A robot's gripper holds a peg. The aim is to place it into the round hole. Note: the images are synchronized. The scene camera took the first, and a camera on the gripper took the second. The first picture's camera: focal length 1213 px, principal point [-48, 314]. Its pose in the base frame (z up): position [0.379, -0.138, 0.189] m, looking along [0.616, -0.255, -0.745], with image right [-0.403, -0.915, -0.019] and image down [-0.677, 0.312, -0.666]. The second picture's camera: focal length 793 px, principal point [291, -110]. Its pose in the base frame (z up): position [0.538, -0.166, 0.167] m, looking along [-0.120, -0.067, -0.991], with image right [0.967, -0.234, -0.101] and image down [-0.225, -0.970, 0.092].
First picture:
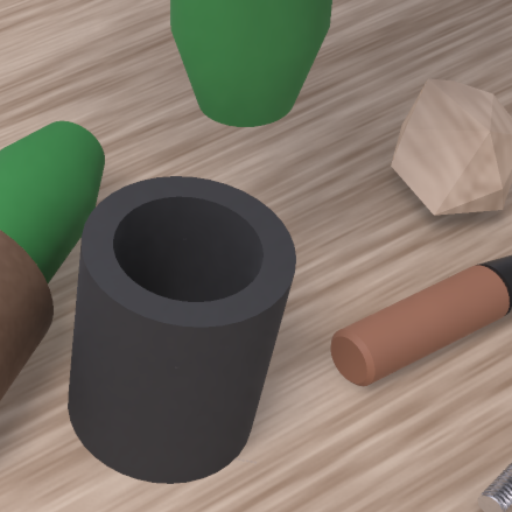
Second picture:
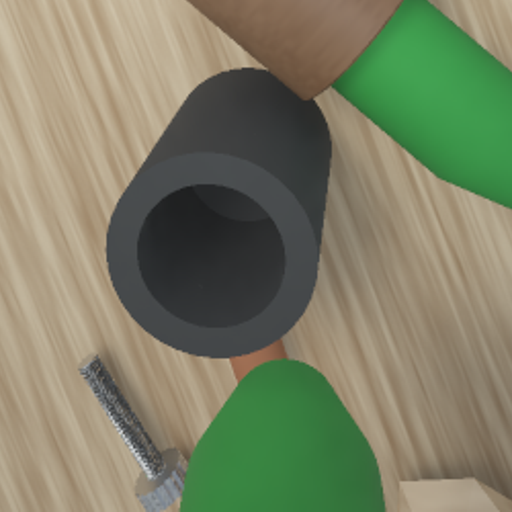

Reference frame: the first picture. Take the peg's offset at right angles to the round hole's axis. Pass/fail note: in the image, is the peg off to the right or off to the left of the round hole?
Off to the right
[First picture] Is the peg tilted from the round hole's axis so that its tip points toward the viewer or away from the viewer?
toward
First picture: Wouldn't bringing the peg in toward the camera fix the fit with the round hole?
Yes
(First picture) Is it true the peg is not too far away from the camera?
No
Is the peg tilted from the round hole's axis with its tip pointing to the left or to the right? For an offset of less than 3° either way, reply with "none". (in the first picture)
right
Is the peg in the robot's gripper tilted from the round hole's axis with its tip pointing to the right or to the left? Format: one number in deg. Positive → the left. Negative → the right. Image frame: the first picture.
-7
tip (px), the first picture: [245, 99]
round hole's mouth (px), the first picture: [187, 247]
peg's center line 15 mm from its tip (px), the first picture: [249, 19]
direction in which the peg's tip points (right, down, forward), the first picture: [0.13, 0.72, 0.68]
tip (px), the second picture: [284, 413]
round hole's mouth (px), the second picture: [210, 256]
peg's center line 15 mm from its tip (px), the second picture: [283, 493]
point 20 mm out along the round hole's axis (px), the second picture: [181, 334]
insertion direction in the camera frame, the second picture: [0.10, -0.09, 0.99]
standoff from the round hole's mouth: 18.1 mm
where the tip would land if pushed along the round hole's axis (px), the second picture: [296, 331]
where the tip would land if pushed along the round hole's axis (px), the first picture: [229, 181]
